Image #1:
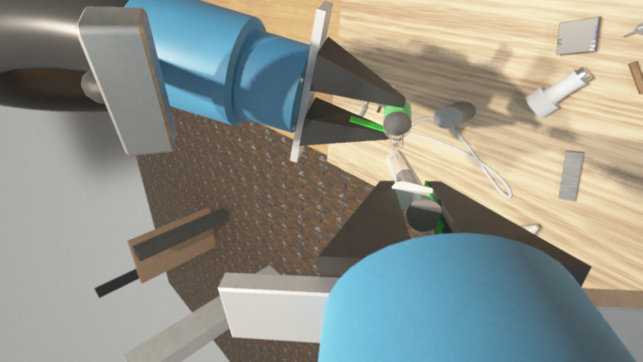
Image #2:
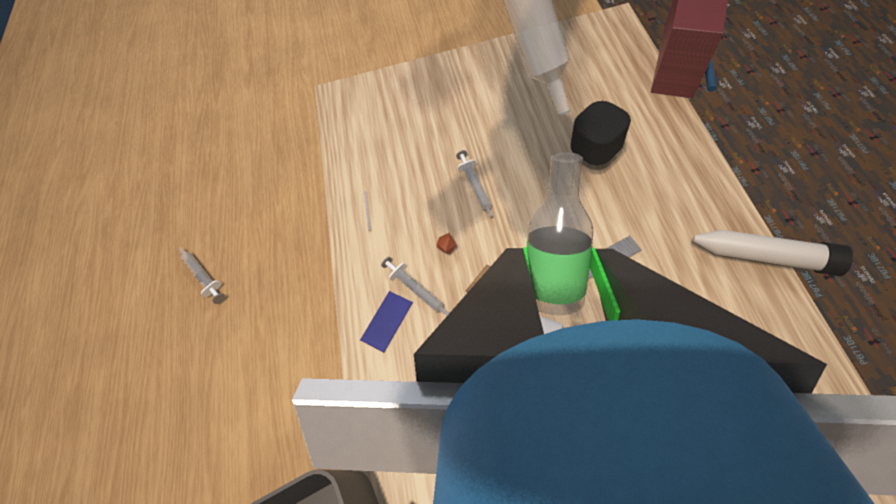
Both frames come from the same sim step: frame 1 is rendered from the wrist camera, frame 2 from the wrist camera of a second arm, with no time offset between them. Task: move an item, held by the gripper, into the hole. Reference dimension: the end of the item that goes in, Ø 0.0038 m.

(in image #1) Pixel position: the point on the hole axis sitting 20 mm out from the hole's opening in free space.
(396,166)
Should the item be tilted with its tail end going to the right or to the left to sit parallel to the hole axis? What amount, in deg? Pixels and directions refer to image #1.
Left, 8 deg
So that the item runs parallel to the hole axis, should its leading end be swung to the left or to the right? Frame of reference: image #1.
Right
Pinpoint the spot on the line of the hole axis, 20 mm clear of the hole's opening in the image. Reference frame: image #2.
(573,76)
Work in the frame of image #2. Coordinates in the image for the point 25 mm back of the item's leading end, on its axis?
(529,9)
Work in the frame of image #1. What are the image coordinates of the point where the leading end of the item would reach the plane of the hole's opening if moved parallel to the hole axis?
(393,141)
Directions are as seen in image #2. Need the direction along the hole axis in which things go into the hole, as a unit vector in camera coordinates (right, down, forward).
[0.04, 0.88, 0.47]
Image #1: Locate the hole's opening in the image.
(396,145)
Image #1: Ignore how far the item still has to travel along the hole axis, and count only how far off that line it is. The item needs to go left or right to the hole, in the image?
Right
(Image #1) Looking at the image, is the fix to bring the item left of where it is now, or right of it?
The fix is to bring it right.
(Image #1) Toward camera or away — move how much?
2.9 mm away from the camera.
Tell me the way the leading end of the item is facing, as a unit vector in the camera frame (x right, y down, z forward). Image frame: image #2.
[0.41, 0.83, 0.38]
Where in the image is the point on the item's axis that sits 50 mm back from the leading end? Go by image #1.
(408,184)
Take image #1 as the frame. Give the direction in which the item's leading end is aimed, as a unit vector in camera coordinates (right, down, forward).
[0.07, -0.34, 0.94]
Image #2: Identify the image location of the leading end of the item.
(564,113)
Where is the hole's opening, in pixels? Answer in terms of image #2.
(566,156)
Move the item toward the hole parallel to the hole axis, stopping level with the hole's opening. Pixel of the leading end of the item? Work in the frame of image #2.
(560,159)
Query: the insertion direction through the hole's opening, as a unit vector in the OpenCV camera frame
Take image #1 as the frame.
[0.18, -0.66, 0.73]
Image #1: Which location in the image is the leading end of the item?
(392,153)
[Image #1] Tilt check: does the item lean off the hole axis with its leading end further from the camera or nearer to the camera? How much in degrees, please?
Further, 21 deg
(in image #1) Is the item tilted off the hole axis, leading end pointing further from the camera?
Yes
